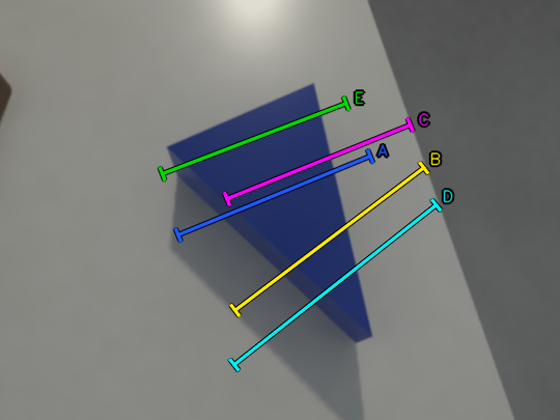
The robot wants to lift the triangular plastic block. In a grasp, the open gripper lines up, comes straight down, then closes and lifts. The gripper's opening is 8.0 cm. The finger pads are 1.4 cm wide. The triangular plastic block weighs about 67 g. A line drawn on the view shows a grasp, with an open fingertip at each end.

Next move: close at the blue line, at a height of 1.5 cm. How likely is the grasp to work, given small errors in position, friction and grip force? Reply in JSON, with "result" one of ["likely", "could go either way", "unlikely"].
{"result": "likely"}
